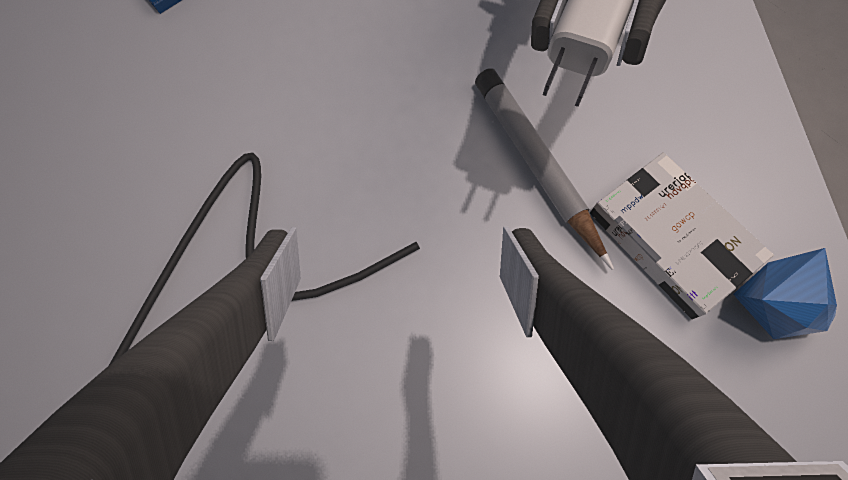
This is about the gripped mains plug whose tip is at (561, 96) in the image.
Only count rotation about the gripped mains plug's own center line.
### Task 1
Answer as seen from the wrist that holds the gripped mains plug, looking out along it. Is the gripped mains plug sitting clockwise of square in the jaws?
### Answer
No
